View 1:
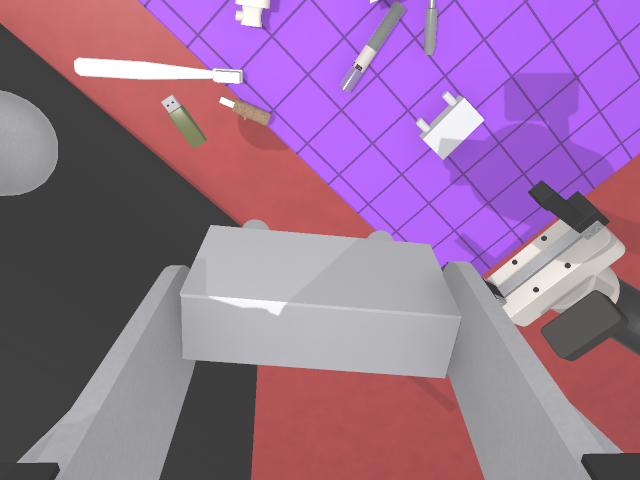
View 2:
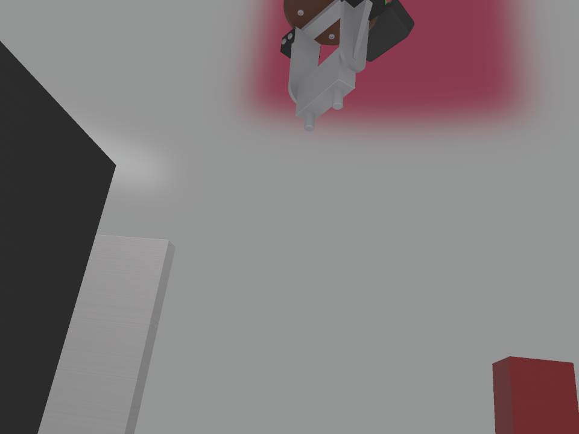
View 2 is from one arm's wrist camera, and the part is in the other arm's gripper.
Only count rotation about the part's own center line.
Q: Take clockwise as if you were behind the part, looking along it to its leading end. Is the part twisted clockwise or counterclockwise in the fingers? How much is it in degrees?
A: clockwise, 6°
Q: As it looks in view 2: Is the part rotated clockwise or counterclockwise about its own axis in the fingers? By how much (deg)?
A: counterclockwise, 6°
